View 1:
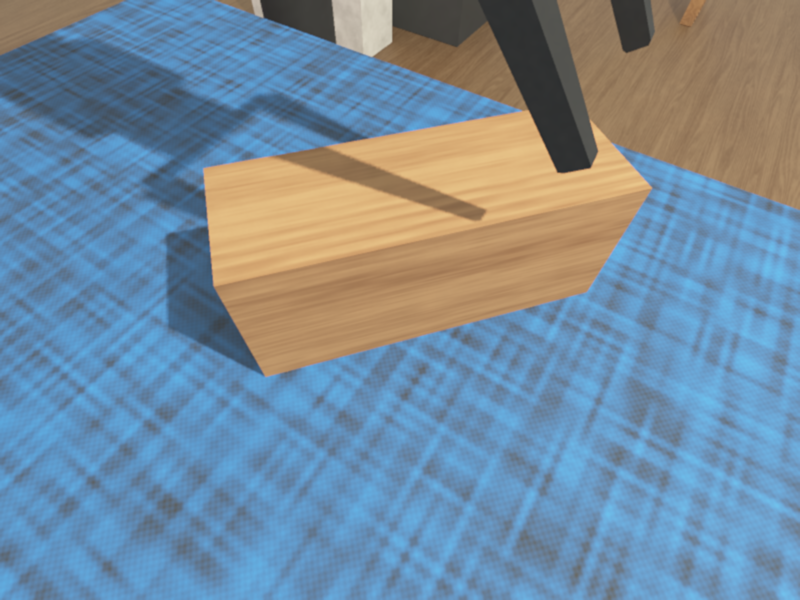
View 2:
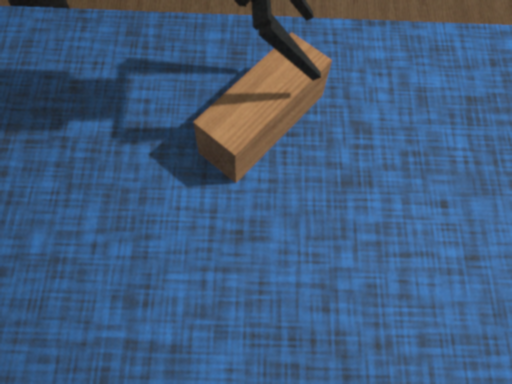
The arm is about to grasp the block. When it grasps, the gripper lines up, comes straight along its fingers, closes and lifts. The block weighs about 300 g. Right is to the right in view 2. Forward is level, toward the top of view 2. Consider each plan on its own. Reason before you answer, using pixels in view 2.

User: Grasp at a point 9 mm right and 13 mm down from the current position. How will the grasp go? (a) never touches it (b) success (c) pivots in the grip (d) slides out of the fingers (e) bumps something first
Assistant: Open fingertips: (317, 28) and (324, 82)
Their height above the table: 79 mm
Way in: clear.
Between the pads: nothing. They close 17 mm short of it.
Answer: a

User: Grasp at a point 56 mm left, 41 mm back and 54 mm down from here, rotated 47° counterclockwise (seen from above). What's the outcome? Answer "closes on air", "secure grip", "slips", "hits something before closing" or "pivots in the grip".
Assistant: Open fingertips: (230, 94) and (278, 130)
Their height above the table: 39 mm
Way in: clear.
The fingers overlap it by 33 mm from their tips.
Width at the pads: 54 mm
Once gripped, the pads press on it head-on.
Weight: about 300 g
Center of mass: (263, 107)
The pads can hold that.
Answer: secure grip

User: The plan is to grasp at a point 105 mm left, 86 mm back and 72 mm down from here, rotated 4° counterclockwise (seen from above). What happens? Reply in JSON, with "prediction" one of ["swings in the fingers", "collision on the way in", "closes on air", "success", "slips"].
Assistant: Open fingertips: (203, 129) and (207, 186)
Their height above the table: 21 mm
Way in: clear.
The fingers overlap it by 17 mm from their tips.
They meet a corner or a slope.
That's too steep for friction to hold.
Answer: {"prediction": "slips"}

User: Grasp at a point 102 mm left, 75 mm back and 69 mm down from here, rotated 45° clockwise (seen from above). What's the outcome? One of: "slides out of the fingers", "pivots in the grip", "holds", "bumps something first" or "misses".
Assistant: Open fingertips: (186, 168) and (230, 127)
Their height above the table: 24 mm
Way in: a finger hits the block at (223, 102).
Answer: bumps something first

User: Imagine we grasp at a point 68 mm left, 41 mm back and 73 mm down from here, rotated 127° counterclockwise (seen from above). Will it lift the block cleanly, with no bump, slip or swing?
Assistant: Open fingertips: (217, 138) and (265, 105)
Their height above the table: 20 mm
Way in: a finger hits the block at (237, 140).
Answer: No.
